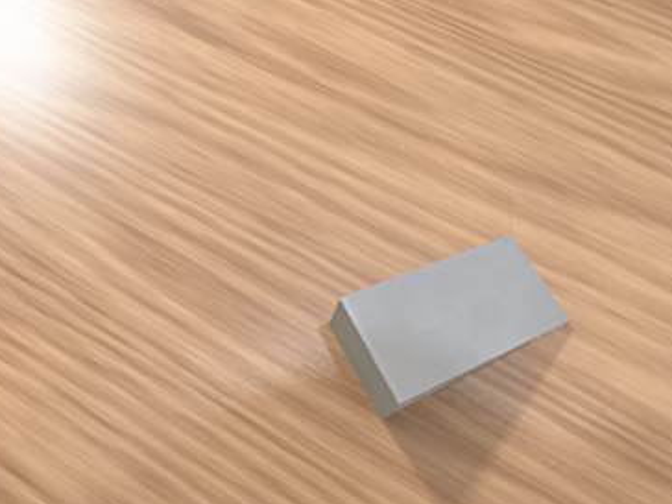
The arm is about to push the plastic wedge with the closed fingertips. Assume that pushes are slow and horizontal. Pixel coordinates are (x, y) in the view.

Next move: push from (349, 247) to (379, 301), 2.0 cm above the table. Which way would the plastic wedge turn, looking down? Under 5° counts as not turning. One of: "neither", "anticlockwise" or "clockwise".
anticlockwise
